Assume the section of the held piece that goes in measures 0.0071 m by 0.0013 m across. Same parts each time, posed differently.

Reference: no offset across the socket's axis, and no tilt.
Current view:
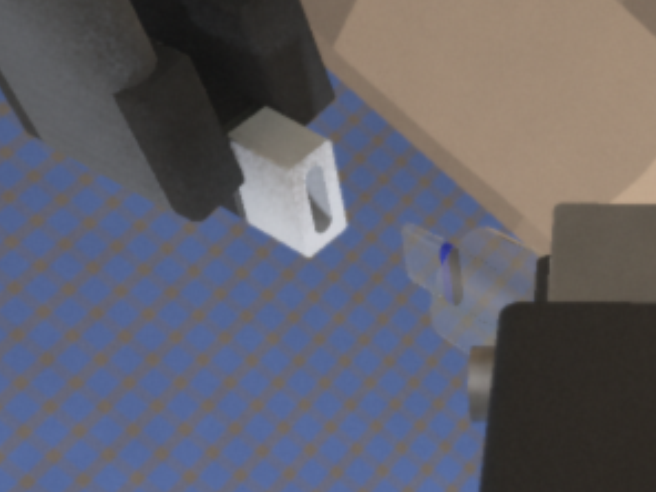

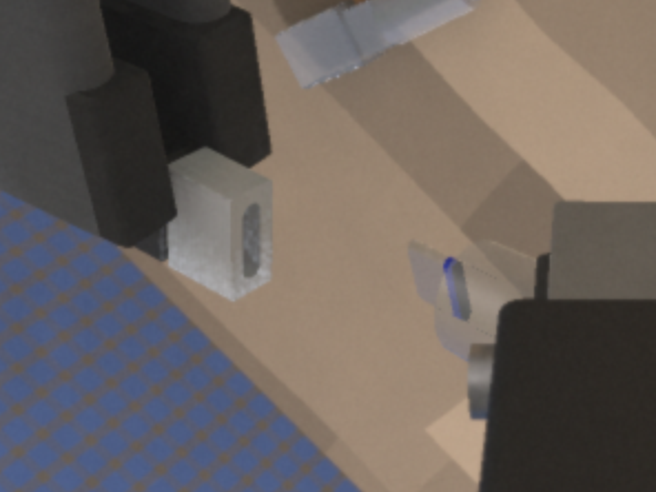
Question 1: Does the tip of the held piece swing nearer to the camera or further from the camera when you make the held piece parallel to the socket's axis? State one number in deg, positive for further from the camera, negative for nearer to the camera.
-7.7

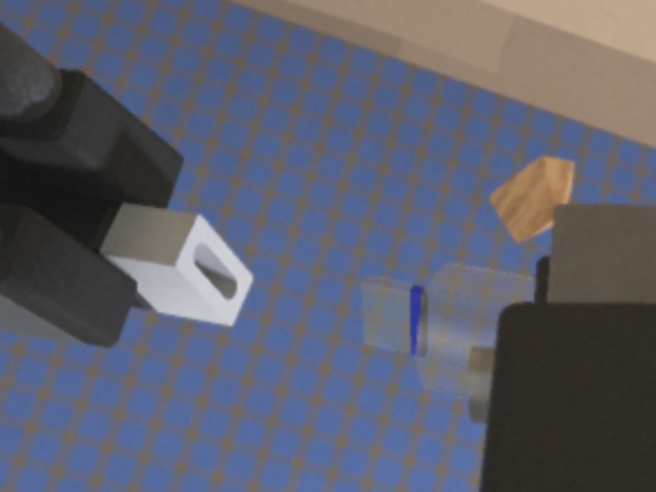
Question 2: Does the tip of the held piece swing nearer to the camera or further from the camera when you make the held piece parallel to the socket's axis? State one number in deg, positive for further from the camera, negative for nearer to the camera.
+6.6

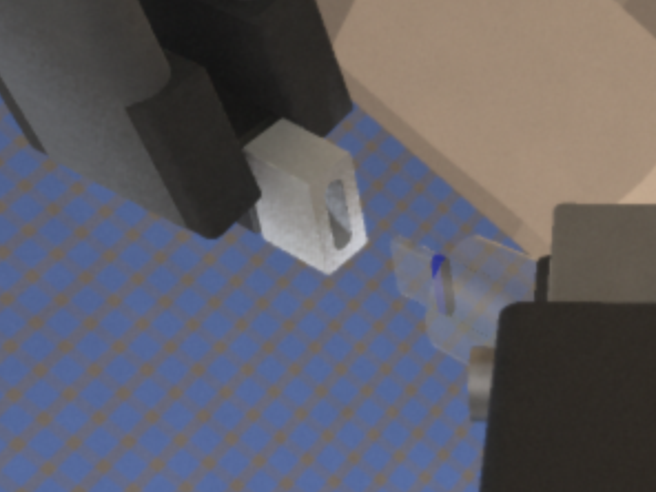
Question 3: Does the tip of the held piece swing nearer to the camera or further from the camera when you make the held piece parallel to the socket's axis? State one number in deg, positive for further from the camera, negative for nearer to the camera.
+1.4

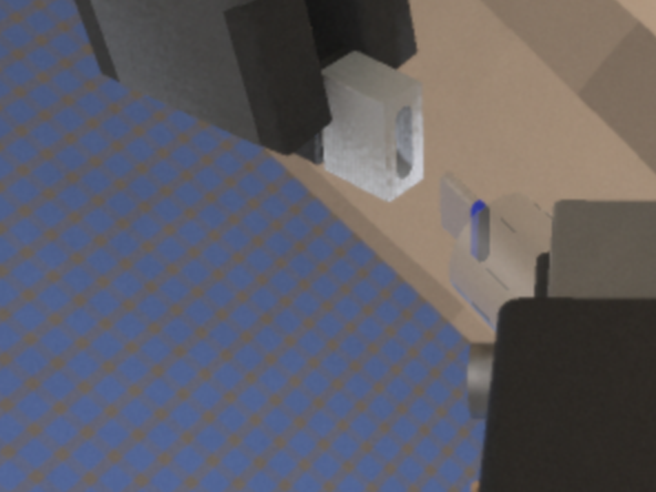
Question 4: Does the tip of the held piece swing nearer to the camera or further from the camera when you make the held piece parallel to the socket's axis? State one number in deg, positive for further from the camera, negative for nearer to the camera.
-4.5
